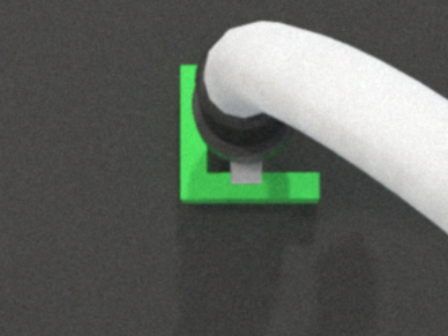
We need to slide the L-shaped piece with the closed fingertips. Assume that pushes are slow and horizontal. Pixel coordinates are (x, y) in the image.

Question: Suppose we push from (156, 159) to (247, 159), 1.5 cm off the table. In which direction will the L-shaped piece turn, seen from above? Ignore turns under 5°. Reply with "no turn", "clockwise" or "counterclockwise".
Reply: no turn
